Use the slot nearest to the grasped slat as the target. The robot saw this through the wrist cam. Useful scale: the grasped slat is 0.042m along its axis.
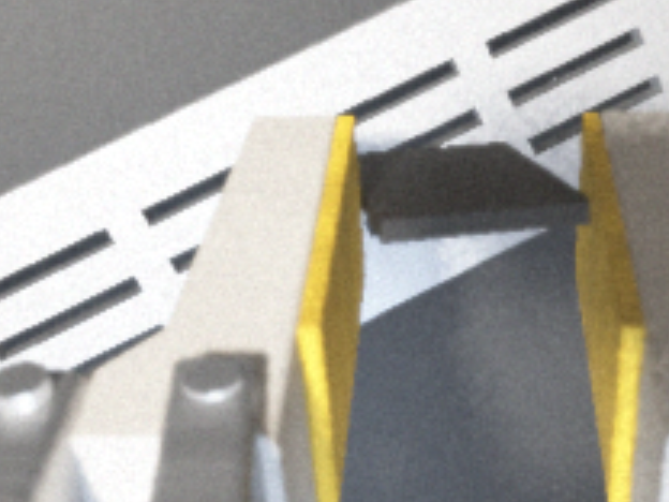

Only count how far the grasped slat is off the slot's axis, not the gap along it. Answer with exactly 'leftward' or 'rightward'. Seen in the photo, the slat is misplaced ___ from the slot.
leftward

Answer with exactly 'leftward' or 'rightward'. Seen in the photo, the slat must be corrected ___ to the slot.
rightward

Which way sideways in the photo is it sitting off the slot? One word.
left

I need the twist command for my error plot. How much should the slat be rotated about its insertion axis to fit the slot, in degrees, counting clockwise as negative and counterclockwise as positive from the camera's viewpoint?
22°

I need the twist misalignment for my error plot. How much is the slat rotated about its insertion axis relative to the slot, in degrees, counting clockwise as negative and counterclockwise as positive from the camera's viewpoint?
-22°

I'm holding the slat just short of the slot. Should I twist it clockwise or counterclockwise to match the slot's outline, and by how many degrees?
Counterclockwise, 22 degrees.

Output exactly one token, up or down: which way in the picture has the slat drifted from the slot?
up
